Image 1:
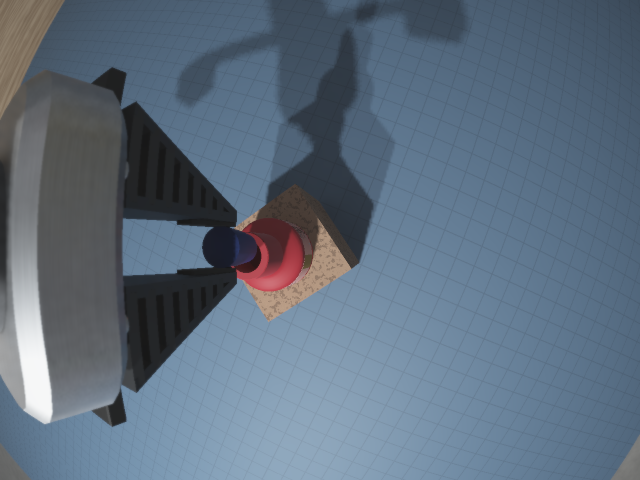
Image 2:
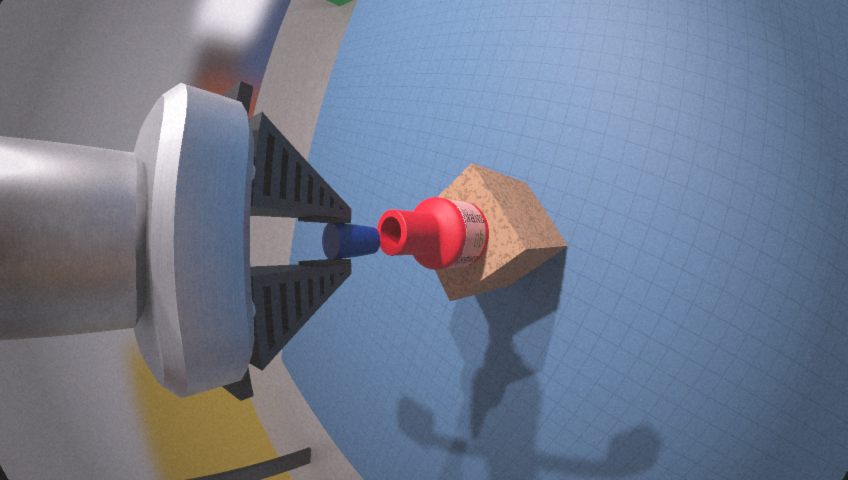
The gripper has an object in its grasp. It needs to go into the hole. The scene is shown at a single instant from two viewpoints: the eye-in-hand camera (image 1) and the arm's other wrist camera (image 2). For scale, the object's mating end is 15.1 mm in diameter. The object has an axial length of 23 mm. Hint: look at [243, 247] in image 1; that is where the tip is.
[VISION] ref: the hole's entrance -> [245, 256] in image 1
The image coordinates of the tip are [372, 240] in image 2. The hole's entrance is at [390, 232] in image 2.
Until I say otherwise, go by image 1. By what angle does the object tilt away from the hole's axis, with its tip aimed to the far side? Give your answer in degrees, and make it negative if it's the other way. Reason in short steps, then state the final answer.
If it were straight, the object would be seen about 23° from end-on
It's seen about 23° from end-on
Its rear end leans 23 - 23 = 0°
So: 0

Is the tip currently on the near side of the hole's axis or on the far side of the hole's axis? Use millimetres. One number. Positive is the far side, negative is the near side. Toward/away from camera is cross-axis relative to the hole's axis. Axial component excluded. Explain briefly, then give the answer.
Image 1: tip at [243, 247], hole at [245, 256]
Image 2: tip at [372, 240], hole at [390, 232]
Let g be the gap along the axis, d the offset away from image 1's camera, and s the offset downward in image 1
s ≈ -3.7 mm
In image 1 it looks 0.6 mm out along the axis: 0.39 g + 0.92 d + 0.03 s = 0.6
In image 2 it looks 8.6 mm out along the axis: 0.76 g - 0.64 d + 0.04 s = 8.6
Solving: g = 9.0 mm, d = -3.0 mm
So: -3.0
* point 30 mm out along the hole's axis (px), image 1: [216, 257]
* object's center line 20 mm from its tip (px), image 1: [223, 247]
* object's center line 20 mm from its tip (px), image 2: [335, 241]
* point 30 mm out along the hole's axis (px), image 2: [337, 231]
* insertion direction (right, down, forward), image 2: [0.68, 0.01, 0.73]
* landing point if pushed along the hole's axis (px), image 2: [386, 240]
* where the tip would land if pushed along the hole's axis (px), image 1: [251, 247]

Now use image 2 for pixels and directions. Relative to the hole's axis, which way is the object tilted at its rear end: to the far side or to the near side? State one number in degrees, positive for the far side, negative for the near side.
0
